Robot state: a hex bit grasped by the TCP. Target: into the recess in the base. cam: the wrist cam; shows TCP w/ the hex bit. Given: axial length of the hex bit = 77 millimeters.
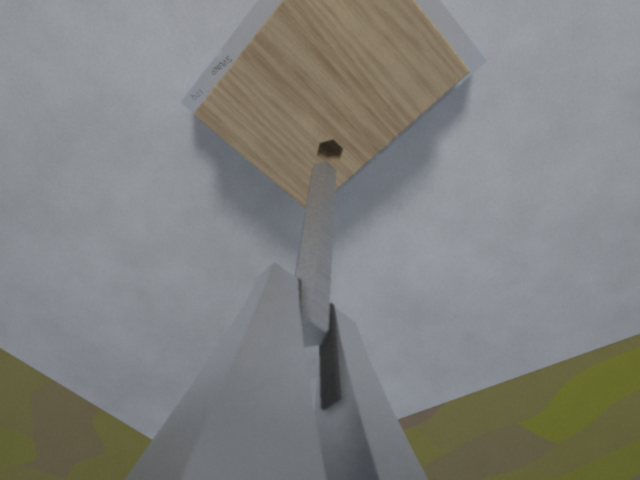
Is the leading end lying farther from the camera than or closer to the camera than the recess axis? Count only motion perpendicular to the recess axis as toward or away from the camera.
farther

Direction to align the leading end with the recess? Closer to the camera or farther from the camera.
closer

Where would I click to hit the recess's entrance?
[329, 152]

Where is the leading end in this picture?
[323, 172]

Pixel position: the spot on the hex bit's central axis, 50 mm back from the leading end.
[314, 256]

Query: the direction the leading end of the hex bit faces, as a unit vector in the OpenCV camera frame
[0.05, -0.57, 0.82]

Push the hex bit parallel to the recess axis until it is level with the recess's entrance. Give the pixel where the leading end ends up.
[324, 162]
